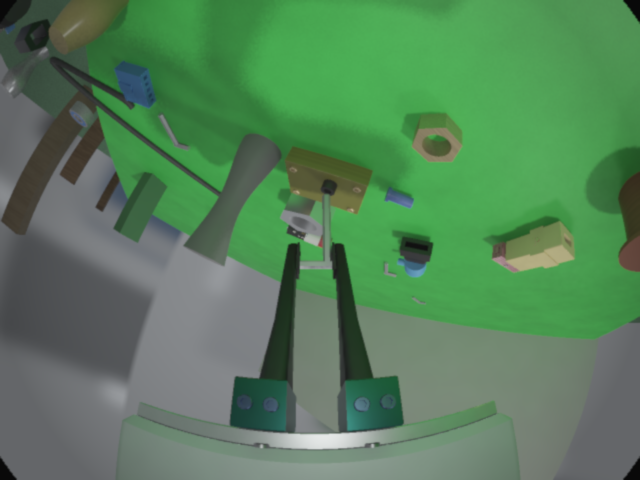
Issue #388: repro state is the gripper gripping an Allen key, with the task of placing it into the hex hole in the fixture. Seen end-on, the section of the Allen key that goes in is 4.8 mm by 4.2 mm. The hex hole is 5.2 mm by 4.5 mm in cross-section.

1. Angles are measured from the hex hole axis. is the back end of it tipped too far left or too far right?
right
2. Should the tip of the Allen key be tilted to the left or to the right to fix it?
The tip should be tilted to the right.
